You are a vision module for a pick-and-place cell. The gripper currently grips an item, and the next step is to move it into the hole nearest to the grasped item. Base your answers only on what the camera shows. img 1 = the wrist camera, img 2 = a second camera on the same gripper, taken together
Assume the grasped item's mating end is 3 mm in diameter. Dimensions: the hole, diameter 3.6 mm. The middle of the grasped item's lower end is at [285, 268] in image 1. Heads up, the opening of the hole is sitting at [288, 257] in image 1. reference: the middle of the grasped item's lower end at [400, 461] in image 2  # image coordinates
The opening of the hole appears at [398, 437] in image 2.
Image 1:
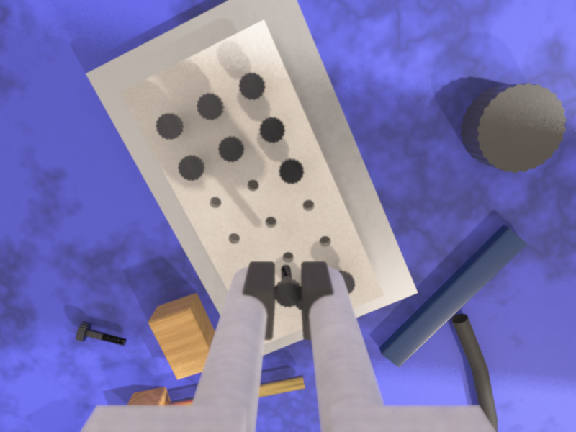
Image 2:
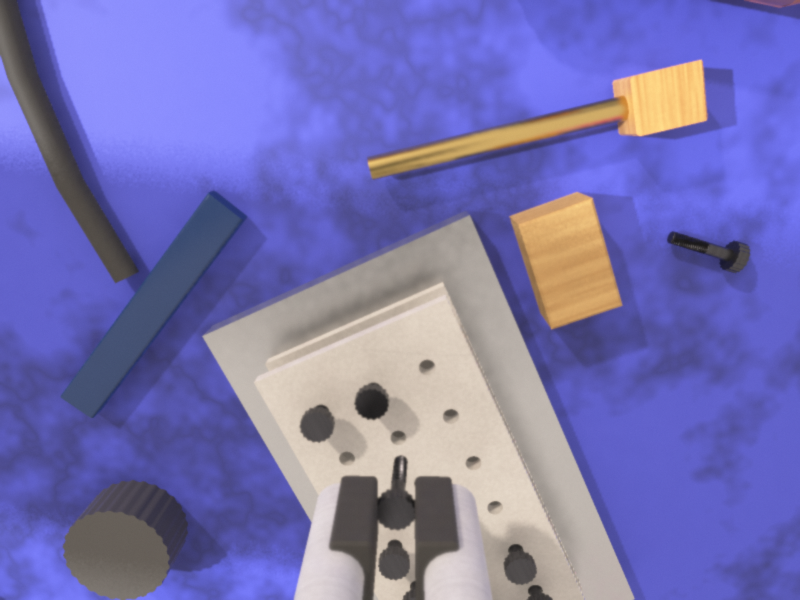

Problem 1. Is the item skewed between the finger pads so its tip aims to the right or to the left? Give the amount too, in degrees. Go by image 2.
Right, 2°
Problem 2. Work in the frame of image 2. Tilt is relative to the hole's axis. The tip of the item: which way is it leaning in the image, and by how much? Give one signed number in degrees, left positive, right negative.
-2°
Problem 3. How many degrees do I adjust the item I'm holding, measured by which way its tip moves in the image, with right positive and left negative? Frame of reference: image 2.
-2°
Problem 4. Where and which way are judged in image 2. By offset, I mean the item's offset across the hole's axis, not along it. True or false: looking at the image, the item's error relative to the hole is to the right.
True
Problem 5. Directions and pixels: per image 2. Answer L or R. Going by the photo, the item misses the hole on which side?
R
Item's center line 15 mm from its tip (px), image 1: [287, 291]
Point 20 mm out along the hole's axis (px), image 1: [288, 283]
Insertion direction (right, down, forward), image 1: [0.00, -0.27, 0.96]
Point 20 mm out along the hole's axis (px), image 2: [396, 490]
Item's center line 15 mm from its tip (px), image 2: [396, 505]
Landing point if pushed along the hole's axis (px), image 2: [401, 437]
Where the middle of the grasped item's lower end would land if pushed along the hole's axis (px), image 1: [285, 257]
